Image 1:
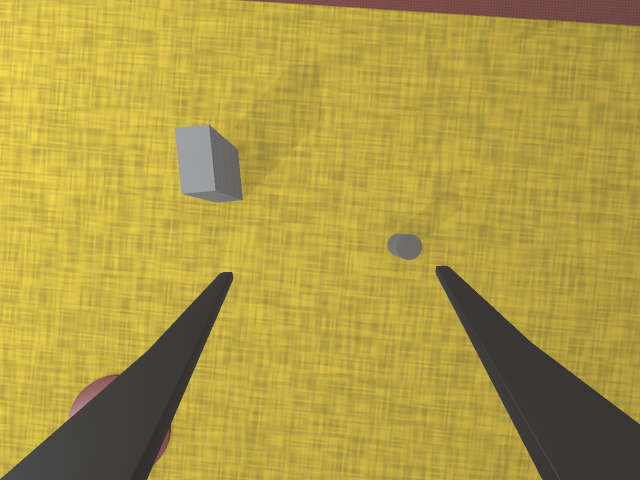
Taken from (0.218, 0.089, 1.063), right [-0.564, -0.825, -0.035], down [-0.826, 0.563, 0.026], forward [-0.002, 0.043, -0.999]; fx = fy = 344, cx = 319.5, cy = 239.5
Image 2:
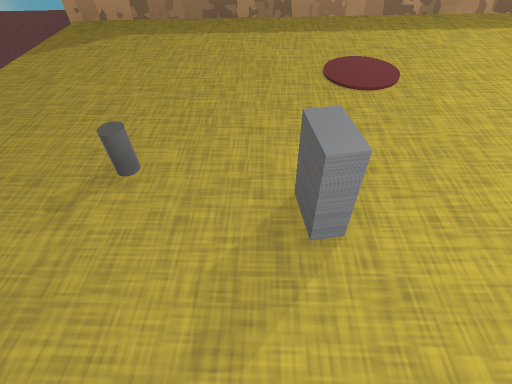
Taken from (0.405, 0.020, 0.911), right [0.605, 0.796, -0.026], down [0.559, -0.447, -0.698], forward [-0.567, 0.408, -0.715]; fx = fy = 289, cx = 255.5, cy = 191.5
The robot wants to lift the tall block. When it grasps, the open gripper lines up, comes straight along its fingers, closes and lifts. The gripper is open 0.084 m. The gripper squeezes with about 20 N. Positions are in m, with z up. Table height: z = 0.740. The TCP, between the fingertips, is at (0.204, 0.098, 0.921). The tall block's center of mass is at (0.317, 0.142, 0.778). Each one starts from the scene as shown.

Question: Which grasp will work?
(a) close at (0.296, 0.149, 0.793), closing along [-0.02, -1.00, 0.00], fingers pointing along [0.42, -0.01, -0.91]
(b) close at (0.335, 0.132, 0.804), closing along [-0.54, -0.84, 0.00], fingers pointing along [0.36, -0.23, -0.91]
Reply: (b)

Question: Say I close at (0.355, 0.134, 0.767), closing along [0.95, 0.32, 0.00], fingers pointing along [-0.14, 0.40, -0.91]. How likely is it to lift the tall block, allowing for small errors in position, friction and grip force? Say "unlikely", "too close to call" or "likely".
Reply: unlikely

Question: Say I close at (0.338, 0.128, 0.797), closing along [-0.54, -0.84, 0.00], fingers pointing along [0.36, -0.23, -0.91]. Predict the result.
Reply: It's held firmly, and lifts cleanly.

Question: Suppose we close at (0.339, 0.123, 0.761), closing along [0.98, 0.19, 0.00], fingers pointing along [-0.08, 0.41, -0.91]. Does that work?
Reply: No.

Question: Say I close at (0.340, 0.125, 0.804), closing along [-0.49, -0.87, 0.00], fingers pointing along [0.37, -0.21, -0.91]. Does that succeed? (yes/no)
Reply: yes

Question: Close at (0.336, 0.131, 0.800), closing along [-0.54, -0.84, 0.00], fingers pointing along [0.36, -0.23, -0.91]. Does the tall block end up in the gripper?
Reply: Yes

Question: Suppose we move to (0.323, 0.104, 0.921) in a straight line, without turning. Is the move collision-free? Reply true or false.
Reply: true

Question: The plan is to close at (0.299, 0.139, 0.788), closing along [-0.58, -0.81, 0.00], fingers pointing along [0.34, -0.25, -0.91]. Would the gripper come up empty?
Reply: No
